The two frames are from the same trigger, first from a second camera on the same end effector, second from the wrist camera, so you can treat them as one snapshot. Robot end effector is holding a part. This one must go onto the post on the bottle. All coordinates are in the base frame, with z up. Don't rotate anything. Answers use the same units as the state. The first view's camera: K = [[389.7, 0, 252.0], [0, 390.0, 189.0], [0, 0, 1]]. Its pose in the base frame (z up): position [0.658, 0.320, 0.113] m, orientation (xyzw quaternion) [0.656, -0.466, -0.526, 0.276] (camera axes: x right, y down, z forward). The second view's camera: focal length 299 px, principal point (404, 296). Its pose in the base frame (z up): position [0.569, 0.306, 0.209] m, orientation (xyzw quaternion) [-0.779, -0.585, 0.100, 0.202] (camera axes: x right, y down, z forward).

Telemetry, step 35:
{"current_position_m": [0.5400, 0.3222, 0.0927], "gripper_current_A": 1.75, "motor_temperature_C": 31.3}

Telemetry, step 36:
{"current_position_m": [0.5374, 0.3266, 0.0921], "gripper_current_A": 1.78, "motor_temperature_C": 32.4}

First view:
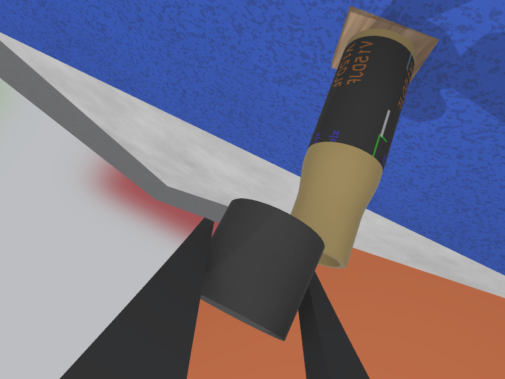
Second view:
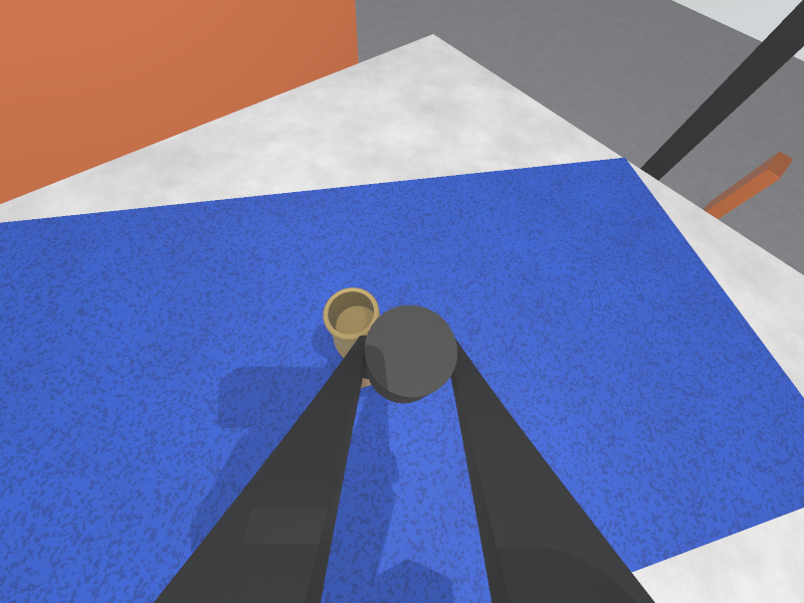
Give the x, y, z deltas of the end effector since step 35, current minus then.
[-0.0026, 0.0044, -0.0006]
